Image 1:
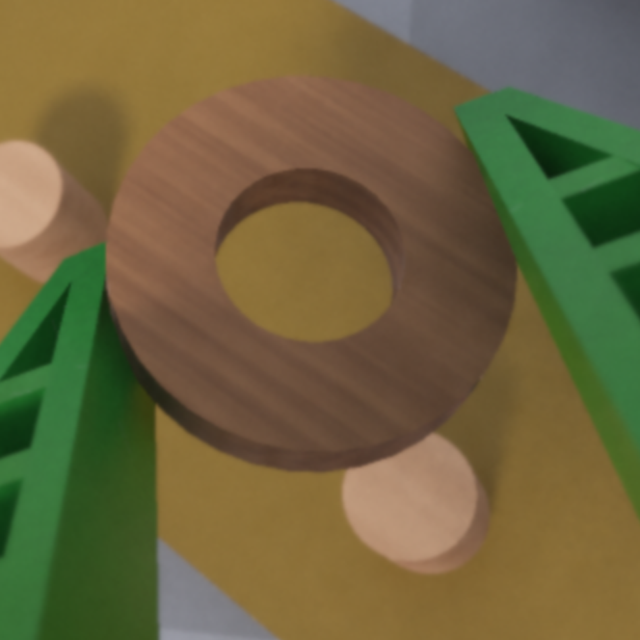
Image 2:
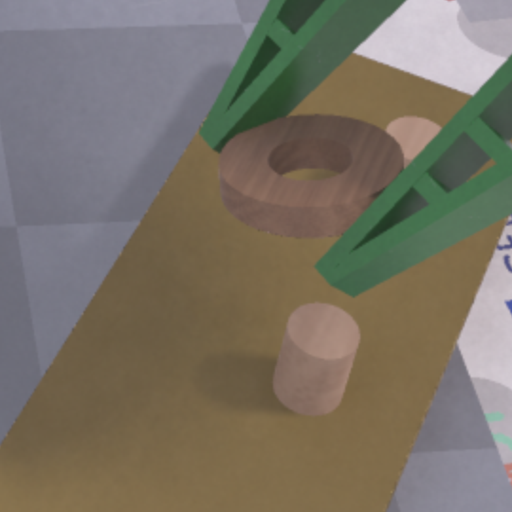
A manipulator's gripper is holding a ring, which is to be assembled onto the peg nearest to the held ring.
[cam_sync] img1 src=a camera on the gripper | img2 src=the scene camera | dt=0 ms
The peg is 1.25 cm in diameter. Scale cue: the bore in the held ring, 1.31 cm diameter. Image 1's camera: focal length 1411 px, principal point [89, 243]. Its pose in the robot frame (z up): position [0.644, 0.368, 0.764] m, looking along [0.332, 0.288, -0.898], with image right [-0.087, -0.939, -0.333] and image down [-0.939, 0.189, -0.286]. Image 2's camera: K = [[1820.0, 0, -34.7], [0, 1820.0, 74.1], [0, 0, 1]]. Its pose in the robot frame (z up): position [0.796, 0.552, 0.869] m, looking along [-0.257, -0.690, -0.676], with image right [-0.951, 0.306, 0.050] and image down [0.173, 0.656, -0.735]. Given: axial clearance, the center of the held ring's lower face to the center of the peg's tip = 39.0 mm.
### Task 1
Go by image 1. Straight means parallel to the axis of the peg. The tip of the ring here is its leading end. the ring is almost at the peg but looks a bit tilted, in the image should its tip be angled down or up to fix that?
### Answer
its tip should be angled up.

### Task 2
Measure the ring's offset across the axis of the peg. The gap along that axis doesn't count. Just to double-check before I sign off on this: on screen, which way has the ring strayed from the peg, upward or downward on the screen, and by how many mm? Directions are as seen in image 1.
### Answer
Upward, 10.4 mm

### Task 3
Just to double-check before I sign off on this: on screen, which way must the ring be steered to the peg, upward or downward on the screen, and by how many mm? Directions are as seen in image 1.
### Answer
Downward, 10.4 mm

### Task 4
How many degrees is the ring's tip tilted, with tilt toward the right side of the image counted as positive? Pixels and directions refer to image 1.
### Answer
-17.2°

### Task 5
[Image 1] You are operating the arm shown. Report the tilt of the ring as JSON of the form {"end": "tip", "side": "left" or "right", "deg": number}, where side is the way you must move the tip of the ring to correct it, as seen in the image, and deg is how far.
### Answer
{"end": "tip", "side": "right", "deg": 17.2}
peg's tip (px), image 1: [408, 493]
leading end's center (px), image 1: [301, 283]
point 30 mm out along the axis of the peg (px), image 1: [357, 443]
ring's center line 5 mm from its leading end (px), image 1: [308, 256]
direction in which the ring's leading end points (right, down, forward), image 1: [0.04, 0.41, 0.91]
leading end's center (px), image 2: [311, 189]
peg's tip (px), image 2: [323, 330]
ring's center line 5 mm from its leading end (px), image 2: [310, 162]
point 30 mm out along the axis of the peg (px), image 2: [357, 211]
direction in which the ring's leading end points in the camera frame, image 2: [0.12, 0.88, 0.45]
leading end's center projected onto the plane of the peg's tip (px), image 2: [271, 347]
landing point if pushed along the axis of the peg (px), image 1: [380, 387]
